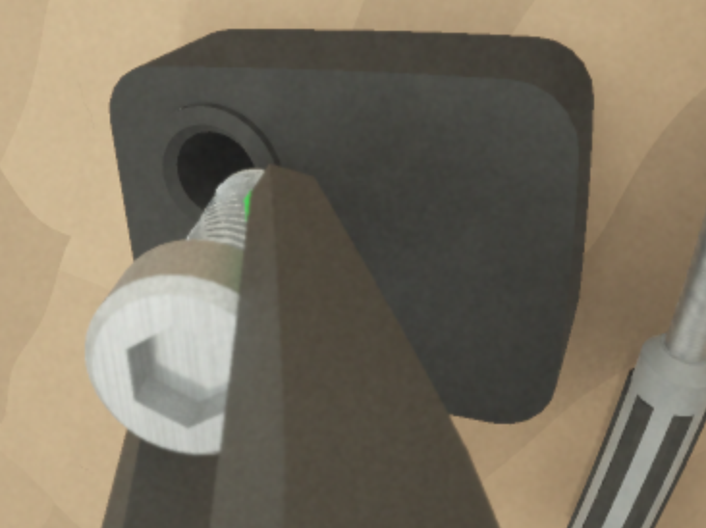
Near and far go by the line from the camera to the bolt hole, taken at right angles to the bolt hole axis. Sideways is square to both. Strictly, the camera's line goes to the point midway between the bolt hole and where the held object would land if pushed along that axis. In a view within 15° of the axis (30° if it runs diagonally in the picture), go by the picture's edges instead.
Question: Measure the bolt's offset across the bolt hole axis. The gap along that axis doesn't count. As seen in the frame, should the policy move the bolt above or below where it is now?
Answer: Above

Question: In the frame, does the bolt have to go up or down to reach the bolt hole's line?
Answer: It has to go up in the frame.

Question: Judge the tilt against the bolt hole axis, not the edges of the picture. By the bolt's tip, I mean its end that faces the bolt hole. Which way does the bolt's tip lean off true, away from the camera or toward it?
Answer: Away

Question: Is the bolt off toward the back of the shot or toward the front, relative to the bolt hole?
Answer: Toward the front

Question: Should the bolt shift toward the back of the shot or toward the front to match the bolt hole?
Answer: Toward the back

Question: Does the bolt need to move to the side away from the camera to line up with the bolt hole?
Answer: Yes
